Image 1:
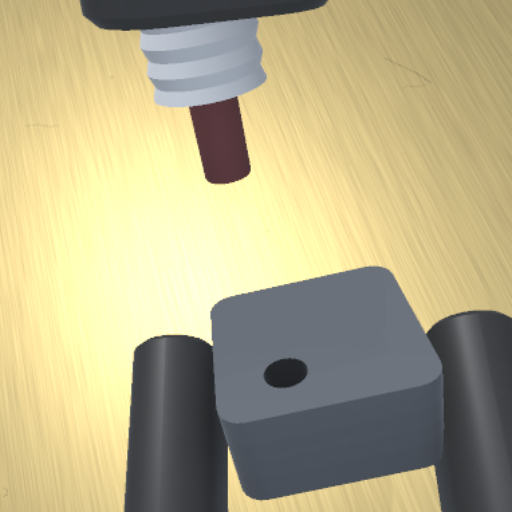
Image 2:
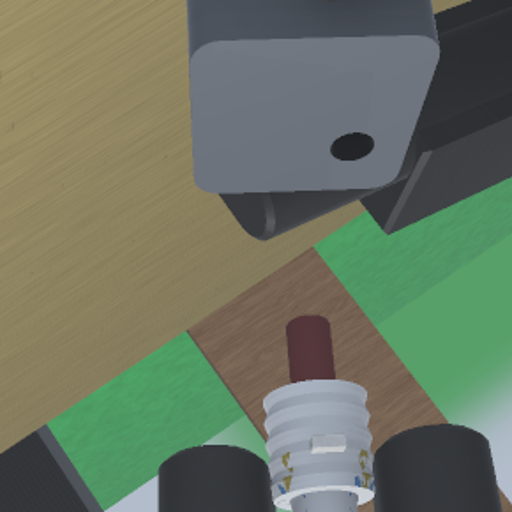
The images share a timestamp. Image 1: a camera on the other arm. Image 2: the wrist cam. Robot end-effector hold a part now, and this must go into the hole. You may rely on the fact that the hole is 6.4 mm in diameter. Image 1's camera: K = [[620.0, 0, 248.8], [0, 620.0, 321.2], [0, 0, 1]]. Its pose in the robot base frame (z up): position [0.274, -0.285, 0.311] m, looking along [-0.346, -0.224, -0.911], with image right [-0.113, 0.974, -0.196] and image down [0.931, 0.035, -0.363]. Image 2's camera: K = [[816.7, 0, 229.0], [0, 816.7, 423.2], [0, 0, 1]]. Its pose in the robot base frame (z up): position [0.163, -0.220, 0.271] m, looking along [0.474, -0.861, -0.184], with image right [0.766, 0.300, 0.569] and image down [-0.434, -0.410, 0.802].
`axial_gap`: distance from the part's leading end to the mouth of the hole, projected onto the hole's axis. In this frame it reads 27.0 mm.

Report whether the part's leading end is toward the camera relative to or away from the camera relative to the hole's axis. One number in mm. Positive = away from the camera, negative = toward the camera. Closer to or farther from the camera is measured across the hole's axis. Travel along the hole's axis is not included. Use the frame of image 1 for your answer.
9
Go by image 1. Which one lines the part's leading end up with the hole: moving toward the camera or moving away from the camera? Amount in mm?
toward, 9 mm
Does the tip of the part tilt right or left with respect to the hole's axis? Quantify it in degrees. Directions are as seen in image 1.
left, 1.3°
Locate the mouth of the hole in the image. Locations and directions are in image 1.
(285, 372)
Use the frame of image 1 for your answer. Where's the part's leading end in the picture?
(228, 174)
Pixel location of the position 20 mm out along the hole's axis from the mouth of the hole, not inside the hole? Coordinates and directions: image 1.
(258, 250)
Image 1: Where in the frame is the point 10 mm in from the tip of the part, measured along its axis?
(211, 95)
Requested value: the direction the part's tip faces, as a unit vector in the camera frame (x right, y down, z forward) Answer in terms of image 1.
[0.18, 0.80, 0.57]
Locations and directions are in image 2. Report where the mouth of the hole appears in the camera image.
(352, 147)
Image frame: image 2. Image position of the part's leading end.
(307, 324)
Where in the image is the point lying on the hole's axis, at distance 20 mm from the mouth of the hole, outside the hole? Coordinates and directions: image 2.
(367, 269)
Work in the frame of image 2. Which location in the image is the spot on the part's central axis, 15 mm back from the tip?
(317, 428)
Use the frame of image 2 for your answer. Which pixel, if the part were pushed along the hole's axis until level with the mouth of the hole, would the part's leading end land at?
(292, 156)
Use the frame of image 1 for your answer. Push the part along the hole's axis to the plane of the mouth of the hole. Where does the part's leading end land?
(266, 339)
